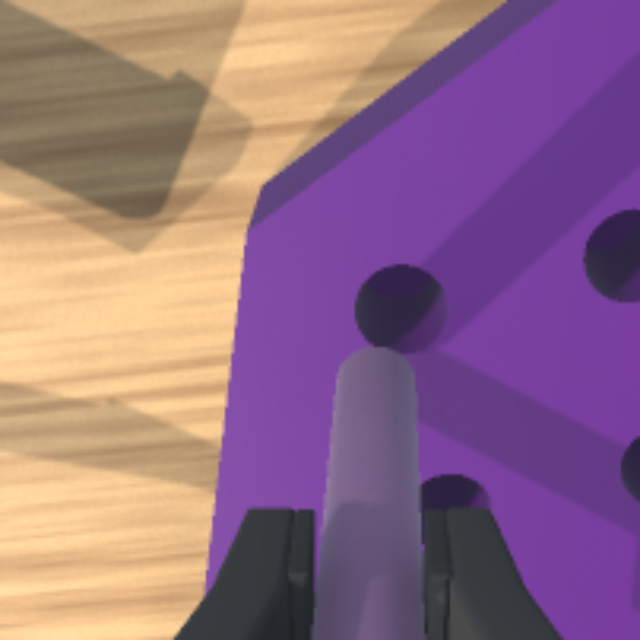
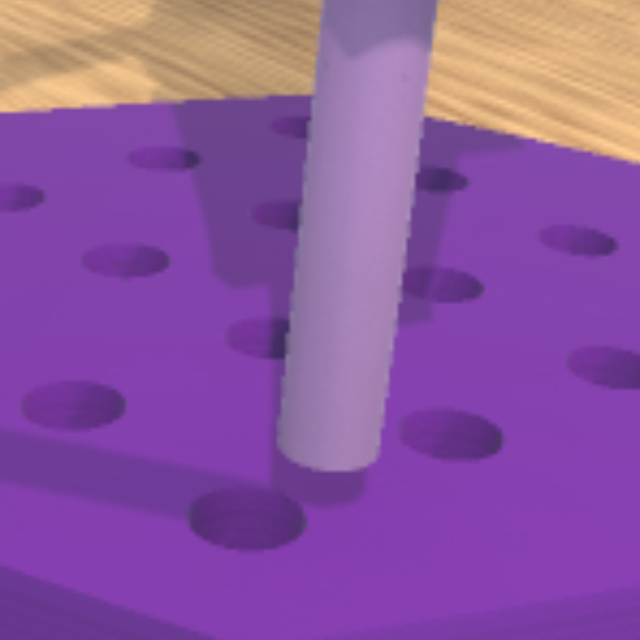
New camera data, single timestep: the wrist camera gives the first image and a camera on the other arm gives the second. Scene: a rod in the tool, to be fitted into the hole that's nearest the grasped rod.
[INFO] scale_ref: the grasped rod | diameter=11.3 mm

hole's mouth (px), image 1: (401,310)
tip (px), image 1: (375,383)
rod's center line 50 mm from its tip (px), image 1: (370,559)
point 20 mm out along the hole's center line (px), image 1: (404,356)
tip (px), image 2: (328,445)
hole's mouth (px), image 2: (246,518)
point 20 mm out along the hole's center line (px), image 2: (255,360)
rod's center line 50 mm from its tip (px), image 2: (379,5)
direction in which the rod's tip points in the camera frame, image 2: [-0.08, 0.83, 0.55]
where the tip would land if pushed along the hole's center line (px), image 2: (321,520)
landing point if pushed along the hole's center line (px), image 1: (375,360)

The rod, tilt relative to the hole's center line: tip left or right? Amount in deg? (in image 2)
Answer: left, 2 degrees

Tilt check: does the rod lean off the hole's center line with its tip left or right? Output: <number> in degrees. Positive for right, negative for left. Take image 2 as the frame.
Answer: -2

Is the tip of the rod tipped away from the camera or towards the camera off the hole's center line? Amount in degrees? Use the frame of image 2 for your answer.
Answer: 0 degrees

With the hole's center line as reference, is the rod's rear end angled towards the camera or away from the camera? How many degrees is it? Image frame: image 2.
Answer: 0 degrees

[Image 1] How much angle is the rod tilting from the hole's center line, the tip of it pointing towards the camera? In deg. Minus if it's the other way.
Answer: 2

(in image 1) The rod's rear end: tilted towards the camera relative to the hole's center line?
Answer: no
